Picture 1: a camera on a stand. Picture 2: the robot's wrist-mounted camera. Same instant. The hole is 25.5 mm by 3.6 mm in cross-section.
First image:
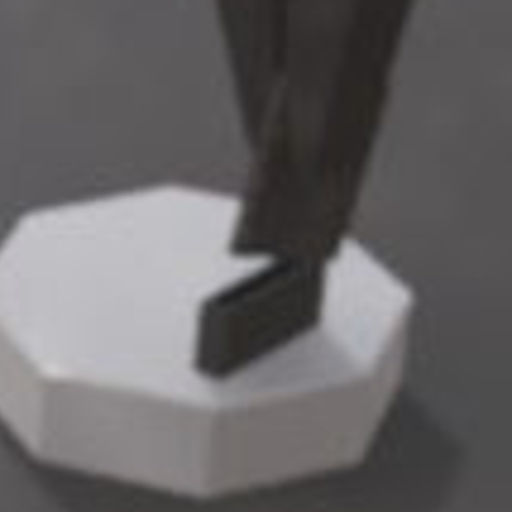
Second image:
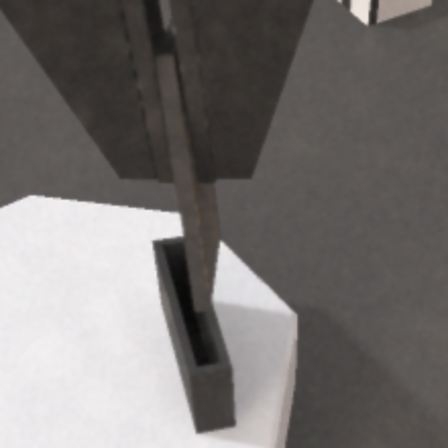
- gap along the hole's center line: 5.3 mm
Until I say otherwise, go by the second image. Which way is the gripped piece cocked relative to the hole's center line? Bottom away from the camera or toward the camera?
toward
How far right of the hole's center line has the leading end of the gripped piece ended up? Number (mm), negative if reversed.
3.1
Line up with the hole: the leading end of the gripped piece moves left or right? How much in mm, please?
3.1 mm left
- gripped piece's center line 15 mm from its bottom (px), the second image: (194, 167)
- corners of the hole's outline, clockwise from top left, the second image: (161, 244), (184, 241), (221, 362), (196, 367)
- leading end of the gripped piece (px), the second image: (209, 271)
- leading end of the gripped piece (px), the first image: (282, 258)
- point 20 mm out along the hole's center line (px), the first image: (276, 174)
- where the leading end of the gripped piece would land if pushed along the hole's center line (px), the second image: (211, 298)
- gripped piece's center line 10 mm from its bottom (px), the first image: (299, 202)
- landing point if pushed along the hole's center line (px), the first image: (279, 284)
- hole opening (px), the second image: (190, 301)
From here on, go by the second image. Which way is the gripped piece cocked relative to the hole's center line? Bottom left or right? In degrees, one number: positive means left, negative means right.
-3
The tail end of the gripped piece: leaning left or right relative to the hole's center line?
left
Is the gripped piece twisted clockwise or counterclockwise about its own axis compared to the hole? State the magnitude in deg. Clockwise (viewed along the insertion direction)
15° clockwise
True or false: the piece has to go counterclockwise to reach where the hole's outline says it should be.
True.
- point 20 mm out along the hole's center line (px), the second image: (178, 190)
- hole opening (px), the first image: (265, 278)
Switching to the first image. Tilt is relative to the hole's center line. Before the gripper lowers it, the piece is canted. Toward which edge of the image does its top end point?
Right
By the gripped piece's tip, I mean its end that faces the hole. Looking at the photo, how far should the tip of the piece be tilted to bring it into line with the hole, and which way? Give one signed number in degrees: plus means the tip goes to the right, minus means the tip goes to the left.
10°
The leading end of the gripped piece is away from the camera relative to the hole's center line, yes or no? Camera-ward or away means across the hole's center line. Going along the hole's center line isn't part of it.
no
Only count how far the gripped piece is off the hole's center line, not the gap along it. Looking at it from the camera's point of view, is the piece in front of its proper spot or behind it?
front
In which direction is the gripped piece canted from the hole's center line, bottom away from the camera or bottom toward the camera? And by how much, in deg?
15° toward
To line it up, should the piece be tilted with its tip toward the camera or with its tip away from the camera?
Tilt it 15° with its tip away from the camera.
